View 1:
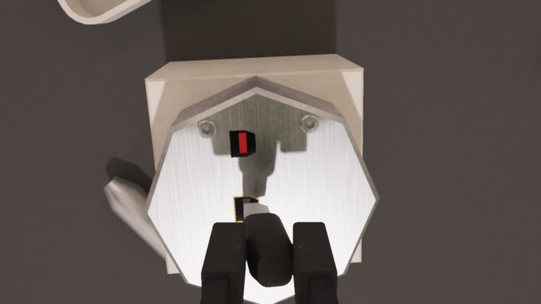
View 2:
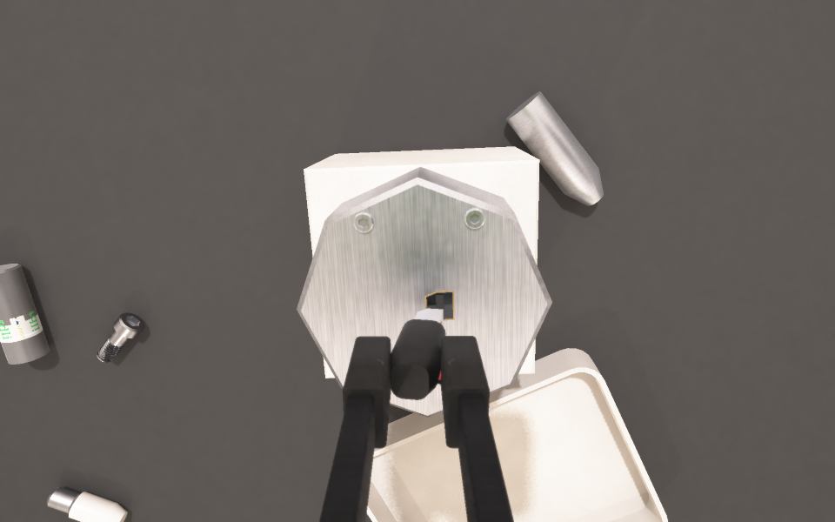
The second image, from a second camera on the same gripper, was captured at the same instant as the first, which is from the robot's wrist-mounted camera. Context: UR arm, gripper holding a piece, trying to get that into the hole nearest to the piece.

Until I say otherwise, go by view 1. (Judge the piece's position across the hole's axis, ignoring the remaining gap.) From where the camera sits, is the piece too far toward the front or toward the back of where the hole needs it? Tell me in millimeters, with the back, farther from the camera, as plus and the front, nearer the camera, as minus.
-1.5 mm
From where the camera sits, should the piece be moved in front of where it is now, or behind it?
behind
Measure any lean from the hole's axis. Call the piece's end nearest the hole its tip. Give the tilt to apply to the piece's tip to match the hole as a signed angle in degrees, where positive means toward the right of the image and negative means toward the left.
+7°
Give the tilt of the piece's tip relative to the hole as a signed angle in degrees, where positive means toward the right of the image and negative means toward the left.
-7°
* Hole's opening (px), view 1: (246, 208)
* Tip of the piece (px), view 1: (255, 214)
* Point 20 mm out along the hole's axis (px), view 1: (246, 236)
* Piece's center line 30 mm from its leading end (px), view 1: (272, 262)
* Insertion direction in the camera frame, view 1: [-0.04, -0.28, 0.96]
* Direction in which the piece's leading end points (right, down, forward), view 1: [-0.17, -0.27, 0.95]
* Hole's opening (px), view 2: (439, 306)
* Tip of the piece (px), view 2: (430, 321)
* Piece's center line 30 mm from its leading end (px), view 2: (412, 373)
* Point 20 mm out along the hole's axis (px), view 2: (440, 334)
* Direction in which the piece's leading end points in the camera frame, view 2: [0.16, -0.29, 0.94]
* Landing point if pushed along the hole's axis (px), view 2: (430, 310)
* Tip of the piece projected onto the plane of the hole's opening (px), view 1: (255, 204)
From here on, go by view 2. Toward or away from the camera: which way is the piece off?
Away from the camera
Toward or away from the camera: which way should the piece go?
Toward the camera
